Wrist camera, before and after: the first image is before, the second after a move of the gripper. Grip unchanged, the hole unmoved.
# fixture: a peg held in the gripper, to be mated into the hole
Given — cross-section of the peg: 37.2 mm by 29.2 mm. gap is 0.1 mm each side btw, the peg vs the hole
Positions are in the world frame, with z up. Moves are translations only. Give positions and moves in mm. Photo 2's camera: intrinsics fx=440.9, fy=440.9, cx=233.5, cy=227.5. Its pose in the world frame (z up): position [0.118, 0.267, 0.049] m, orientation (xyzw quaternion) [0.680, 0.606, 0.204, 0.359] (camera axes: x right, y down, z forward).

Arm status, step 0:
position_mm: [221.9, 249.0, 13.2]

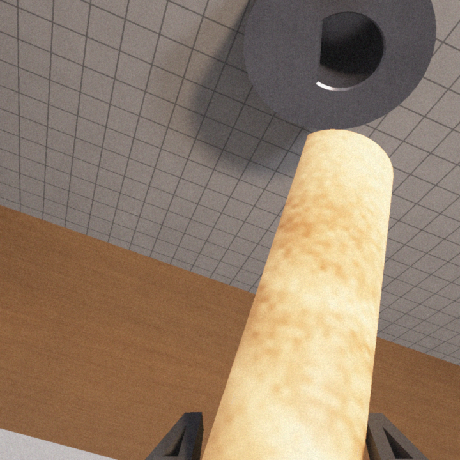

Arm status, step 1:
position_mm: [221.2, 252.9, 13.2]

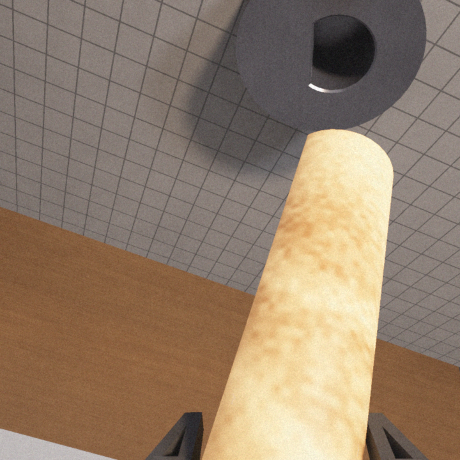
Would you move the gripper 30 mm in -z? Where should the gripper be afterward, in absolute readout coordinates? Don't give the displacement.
[221.2, 252.9, -16.8]
